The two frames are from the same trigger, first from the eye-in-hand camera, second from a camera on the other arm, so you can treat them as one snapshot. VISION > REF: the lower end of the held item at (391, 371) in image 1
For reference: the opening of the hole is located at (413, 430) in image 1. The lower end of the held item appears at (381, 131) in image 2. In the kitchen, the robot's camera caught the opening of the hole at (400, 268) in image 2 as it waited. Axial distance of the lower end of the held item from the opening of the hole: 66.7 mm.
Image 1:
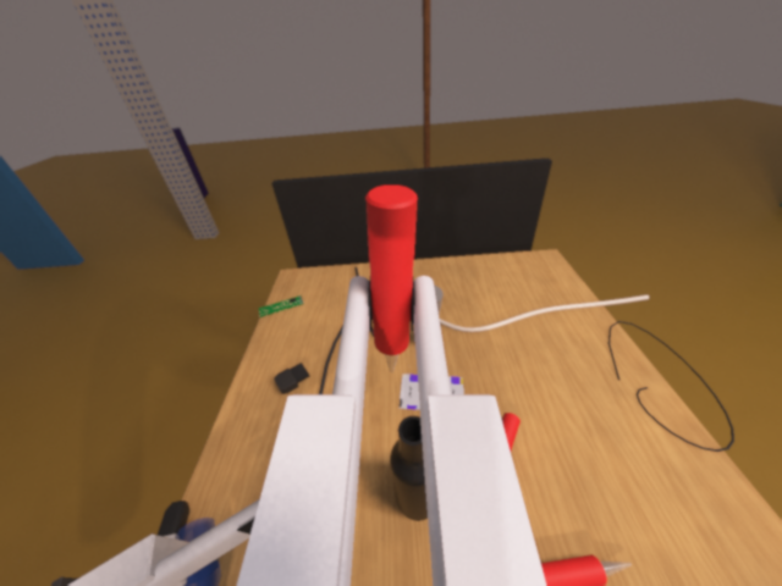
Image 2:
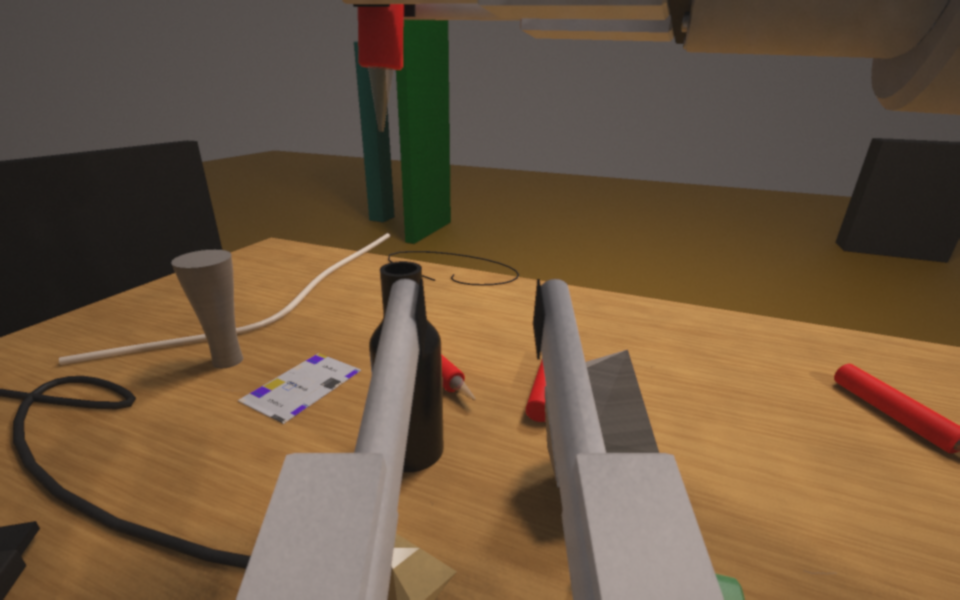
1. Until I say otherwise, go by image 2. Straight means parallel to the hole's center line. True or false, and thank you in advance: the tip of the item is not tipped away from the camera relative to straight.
True
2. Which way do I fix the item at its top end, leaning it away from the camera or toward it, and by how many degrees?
Toward the camera, 2.2°
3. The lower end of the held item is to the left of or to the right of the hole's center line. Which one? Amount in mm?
4.9 mm left
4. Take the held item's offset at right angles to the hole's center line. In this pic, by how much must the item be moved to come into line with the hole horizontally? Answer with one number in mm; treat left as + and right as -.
-4.9 mm
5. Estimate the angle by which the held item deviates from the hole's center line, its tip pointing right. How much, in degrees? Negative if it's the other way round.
-4.0
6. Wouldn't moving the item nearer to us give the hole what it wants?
No
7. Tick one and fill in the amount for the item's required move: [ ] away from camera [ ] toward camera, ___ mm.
Away from camera, 9.1 mm
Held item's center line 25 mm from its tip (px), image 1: (391, 342)
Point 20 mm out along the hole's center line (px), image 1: (412, 414)
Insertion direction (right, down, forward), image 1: [0.07, 0.78, 0.62]
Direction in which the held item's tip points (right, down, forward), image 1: [0.00, 0.76, 0.65]
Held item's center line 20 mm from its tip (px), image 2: (380, 80)
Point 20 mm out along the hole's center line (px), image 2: (398, 230)
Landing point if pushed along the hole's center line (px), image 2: (391, 275)
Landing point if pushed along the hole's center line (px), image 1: (398, 431)
